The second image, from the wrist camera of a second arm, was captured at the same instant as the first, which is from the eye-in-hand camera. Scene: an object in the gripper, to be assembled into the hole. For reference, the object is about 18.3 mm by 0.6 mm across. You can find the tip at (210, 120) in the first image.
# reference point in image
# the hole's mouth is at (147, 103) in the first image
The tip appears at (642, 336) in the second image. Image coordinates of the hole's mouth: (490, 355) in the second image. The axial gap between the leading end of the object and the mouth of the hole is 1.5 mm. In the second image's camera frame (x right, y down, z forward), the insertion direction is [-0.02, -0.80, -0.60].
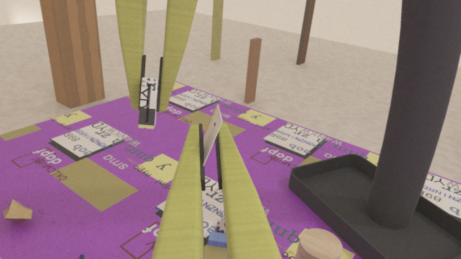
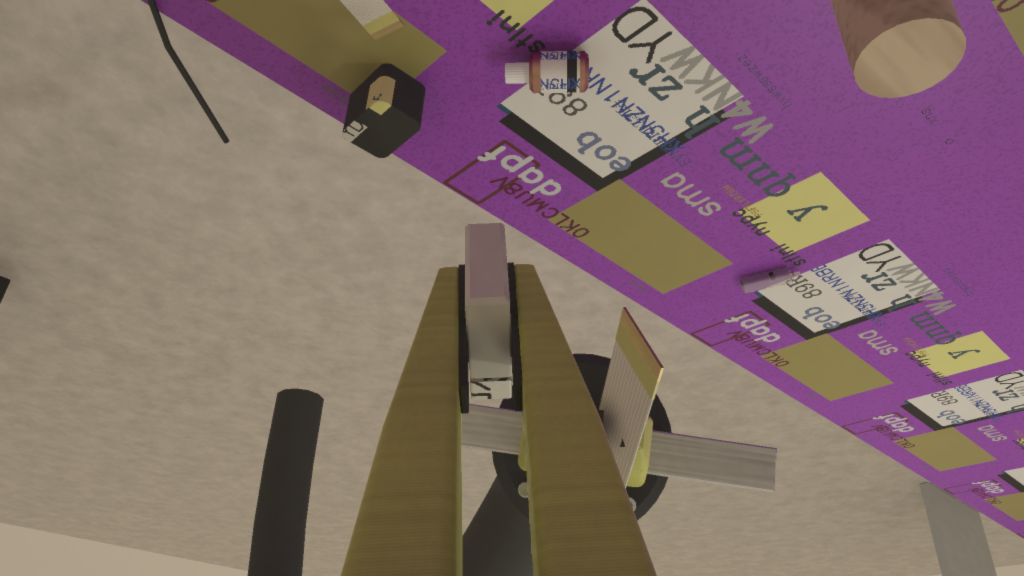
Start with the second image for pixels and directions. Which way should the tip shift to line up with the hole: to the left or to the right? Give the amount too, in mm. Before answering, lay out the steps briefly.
Tip at (642, 336), hole at (490, 355)
Gap along the axis ≈ 1.5 mm
Pushed straight in, it lands at (643, 331)
Its miss has a component of 152.1 px to the right
Scale that way ≈ 4.88 px/mm
Offset = 152.1 / 4.88 = 31.2 mm
Answer: 31.2 mm left
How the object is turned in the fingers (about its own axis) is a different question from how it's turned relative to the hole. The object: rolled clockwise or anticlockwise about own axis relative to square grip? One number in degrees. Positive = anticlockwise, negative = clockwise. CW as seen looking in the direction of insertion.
-26
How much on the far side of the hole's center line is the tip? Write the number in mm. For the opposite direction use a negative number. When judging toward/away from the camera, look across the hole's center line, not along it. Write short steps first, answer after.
Tip at (642, 336), hole at (490, 355)
Gap along the axis ≈ 1.5 mm
Pushed straight in, it lands at (643, 331)
Its miss has a component of 30.5 px further from the camera
Scale that way ≈ 3.21 px/mm
Offset = 30.5 / 3.21 = 9.5 mm
Answer: 9.5
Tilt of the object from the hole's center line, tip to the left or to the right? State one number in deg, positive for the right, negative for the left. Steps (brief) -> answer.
Tip at (642, 336)
30 mm back along its center line: (618, 424)
If it were straight, that would be at (631, 434)
The difference has a component of 13.0 px to the left
At about 4.3 px/mm, that's 13.0 / 4.3 = 3.0 mm
Its rear end leans asin(3.0 / 30) = 6° that way, so its tip points to the right
Answer: 6
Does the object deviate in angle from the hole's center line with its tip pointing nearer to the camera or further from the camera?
Nearer
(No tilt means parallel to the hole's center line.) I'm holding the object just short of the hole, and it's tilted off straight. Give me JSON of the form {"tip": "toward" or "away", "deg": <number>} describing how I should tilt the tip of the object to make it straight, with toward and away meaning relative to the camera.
{"tip": "away", "deg": 5}
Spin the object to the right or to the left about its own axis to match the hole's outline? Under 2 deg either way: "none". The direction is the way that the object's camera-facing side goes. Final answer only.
Left
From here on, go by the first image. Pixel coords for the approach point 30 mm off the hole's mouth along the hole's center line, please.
(143, 106)
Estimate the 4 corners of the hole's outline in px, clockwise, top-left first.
(147, 84), (150, 84), (147, 122), (144, 122)
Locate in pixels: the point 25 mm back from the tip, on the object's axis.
(211, 130)
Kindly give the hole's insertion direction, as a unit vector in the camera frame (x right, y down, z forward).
[-0.17, -0.11, 0.98]
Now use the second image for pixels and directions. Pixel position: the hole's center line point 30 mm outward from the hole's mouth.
(494, 454)
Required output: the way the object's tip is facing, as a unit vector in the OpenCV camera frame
[0.08, -0.74, -0.67]
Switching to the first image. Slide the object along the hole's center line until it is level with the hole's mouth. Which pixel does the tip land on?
(210, 120)
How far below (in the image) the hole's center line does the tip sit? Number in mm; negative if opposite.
8.7
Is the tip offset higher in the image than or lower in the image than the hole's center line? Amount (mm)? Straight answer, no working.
8.7 mm lower
